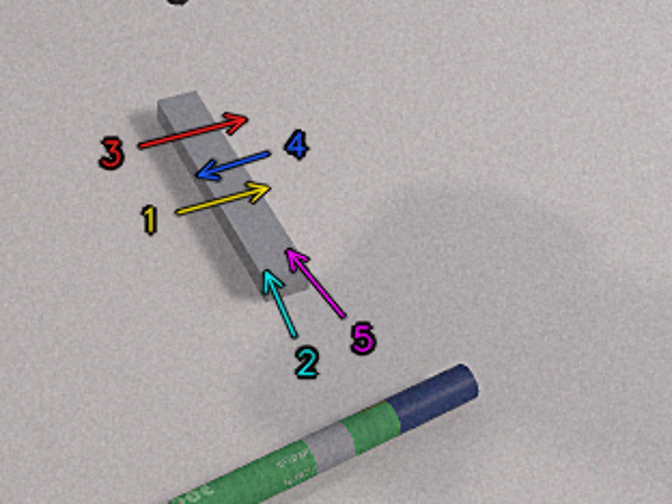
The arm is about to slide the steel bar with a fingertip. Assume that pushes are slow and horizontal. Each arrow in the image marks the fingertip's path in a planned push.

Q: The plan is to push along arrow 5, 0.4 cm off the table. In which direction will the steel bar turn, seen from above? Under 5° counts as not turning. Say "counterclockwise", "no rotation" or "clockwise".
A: no rotation
